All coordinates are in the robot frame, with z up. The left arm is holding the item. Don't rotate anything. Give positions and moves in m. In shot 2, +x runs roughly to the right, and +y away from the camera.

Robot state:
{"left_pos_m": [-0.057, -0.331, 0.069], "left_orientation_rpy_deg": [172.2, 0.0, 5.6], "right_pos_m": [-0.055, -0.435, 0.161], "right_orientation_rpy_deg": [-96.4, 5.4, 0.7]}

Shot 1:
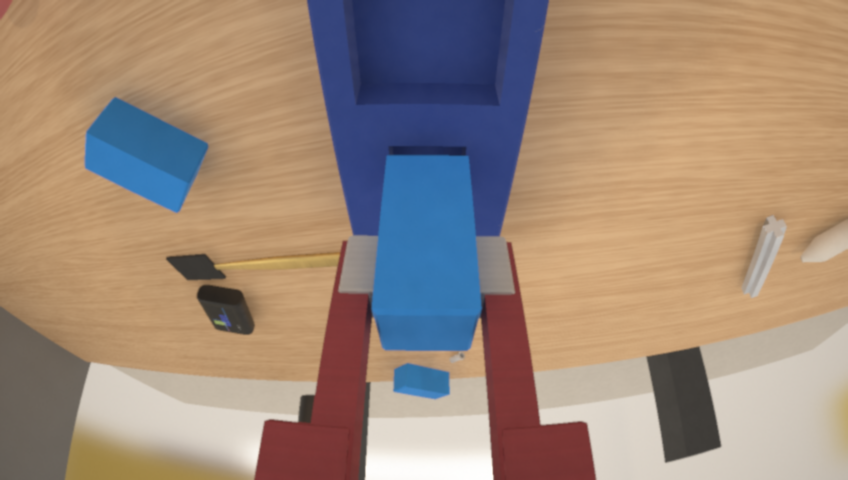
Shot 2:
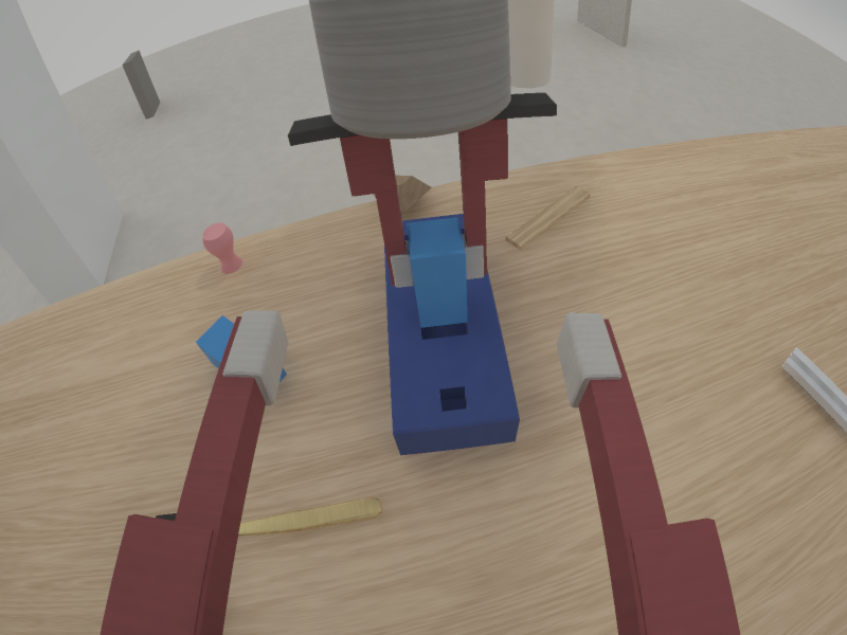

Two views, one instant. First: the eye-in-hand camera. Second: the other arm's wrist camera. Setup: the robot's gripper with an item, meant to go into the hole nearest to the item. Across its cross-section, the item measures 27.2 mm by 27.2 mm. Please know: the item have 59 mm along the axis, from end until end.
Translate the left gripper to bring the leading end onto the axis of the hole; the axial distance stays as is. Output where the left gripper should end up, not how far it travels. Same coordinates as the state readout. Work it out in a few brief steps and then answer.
Now at [-0.057, -0.331, 0.069]
Move by [0.000, -0.003, 0.000]
x: -0.057 + 0.000 = -0.057
y: -0.331 - 0.003 = -0.334
z: 0.069 + 0.000 = 0.069
=> [-0.057, -0.334, 0.069]
